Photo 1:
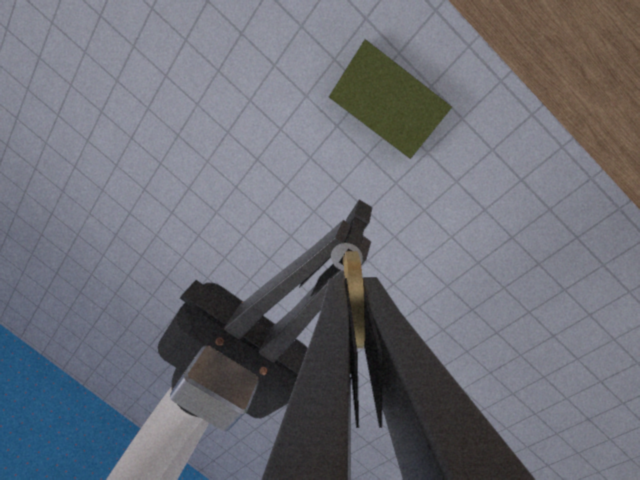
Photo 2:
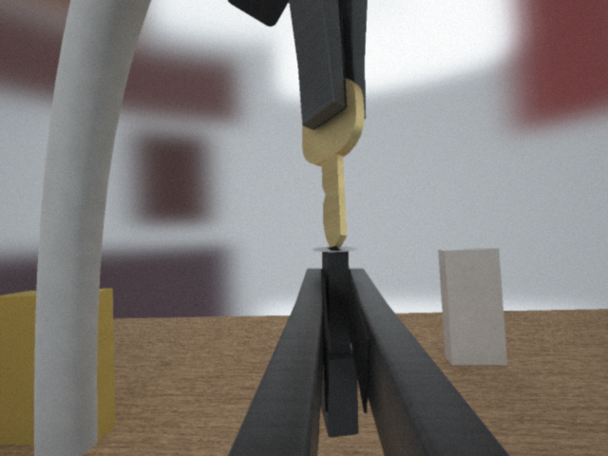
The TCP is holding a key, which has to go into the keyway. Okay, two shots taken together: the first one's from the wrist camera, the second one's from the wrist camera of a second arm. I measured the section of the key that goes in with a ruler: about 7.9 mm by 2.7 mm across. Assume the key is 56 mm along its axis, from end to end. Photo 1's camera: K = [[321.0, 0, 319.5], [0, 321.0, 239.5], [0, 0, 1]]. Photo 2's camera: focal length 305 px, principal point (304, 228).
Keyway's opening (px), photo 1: (346, 257)
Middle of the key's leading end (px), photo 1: (346, 258)
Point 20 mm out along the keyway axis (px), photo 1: (339, 282)
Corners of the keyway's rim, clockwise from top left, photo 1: (348, 248), (355, 252), (345, 266), (338, 262)
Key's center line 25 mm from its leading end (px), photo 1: (350, 278)
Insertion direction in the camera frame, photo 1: [0.21, -0.43, 0.88]
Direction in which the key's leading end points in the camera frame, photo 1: [0.03, -0.22, 0.98]
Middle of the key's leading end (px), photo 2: (335, 247)
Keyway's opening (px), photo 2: (334, 249)
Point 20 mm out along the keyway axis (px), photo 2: (332, 184)
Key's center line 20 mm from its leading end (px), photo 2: (332, 186)
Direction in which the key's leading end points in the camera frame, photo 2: [0.02, 0.97, -0.24]
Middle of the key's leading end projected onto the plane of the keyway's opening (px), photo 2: (335, 249)
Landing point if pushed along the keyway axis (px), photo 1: (346, 258)
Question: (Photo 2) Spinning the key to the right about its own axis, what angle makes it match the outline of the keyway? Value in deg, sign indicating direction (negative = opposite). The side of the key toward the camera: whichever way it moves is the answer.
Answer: -33
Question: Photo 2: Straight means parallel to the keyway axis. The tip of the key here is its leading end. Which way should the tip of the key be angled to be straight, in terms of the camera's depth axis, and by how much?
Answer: Away from the camera, 17°
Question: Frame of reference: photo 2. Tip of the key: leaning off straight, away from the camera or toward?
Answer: Toward
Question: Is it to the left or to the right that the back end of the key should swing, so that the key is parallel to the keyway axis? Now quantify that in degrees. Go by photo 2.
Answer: 1 degree right
